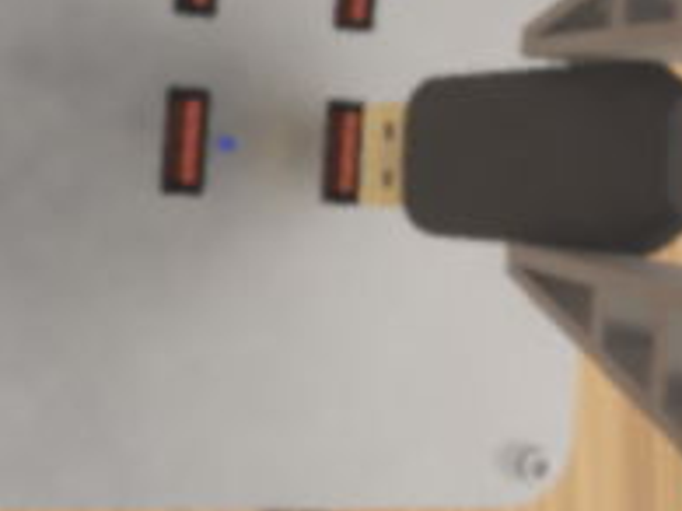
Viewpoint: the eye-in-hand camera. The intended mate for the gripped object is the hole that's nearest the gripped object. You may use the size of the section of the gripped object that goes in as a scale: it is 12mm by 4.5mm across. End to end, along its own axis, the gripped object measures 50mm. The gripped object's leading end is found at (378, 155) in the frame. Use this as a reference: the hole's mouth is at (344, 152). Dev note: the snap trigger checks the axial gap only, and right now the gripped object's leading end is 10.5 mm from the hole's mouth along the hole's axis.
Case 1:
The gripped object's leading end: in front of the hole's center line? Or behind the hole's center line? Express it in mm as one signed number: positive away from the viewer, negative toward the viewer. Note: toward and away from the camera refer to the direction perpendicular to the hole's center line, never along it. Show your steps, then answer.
Tip at (378, 155), hole at (344, 152)
Gap along the axis ≈ 10.5 mm
Pushed straight in, it lands at (344, 152)
Its miss has a component of 0.4 px away from the viewer
Scale that way ≈ 7.54 px/mm
Offset = 0.4 / 7.54 = 0.1 mm
=> 0.1

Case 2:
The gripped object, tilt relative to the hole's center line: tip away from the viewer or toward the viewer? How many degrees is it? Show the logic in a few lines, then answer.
If it were straight, the gripped object would be seen about 23° from end-on
It's seen about 32° from end-on
Its tail end leans 32 - 23 = 9° away from the viewer, so its tip points toward the viewer
=> 9° toward
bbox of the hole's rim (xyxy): [322, 101, 366, 203]
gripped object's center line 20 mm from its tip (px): (481, 156)
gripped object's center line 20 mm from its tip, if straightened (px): (454, 163)
